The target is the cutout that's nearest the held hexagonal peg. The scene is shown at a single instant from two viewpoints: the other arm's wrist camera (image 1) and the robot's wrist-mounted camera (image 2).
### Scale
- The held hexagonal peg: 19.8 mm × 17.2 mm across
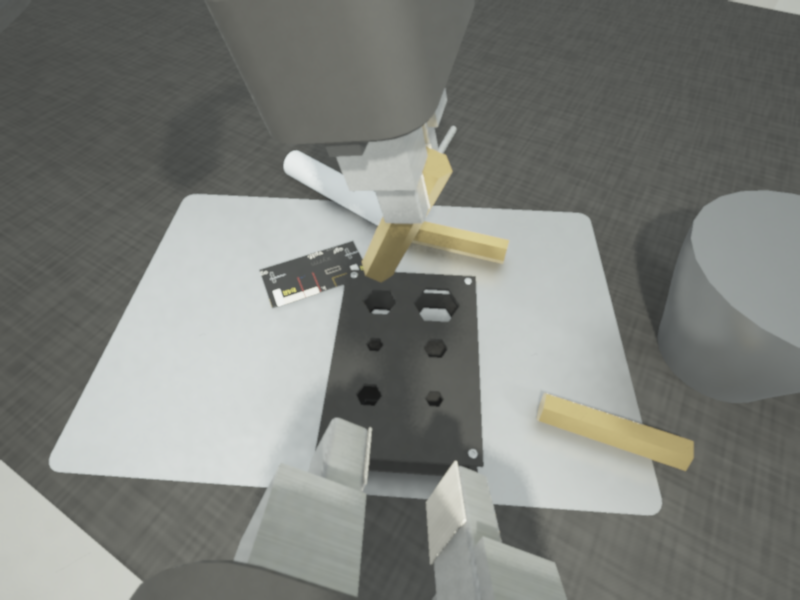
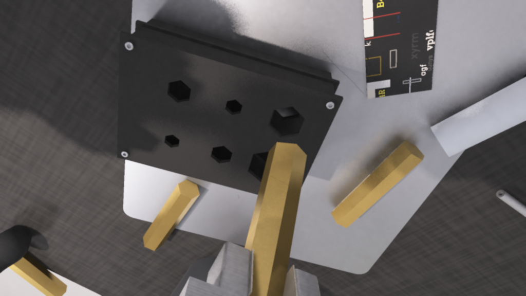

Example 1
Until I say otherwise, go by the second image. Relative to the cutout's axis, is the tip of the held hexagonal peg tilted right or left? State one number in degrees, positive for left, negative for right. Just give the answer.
-7
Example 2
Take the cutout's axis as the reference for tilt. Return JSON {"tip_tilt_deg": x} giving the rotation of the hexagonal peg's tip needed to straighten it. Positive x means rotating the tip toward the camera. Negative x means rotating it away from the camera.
{"tip_tilt_deg": -18}
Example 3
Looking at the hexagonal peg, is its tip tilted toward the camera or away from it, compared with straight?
toward
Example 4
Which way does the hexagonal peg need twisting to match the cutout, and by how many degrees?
Counterclockwise, 10°
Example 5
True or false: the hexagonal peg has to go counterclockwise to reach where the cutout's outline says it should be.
True.
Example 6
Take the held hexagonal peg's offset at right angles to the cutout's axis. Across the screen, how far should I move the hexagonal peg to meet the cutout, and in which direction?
1.5 mm to the left
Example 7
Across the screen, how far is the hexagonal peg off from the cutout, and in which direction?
1.5 mm to the right
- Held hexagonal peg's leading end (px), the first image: (377, 268)
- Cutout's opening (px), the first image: (379, 300)
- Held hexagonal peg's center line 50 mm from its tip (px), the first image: (406, 211)
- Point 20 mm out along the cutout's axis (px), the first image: (378, 281)
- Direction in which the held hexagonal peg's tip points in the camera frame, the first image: [-0.33, 0.51, 0.80]
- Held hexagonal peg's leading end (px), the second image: (287, 153)
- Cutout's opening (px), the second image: (286, 122)
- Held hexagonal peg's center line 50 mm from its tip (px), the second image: (268, 246)
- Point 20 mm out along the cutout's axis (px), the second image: (285, 141)
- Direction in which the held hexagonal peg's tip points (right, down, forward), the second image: [0.21, -0.79, 0.58]
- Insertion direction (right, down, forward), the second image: [0.09, -0.58, 0.81]
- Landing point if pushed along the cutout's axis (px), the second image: (289, 122)
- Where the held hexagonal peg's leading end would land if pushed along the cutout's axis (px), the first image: (379, 299)
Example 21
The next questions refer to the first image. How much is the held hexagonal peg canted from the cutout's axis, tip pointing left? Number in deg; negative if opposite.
19
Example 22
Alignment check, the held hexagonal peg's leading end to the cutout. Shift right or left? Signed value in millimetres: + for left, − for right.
-0.3
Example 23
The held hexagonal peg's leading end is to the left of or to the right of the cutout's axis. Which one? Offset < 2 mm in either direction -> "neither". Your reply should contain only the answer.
neither
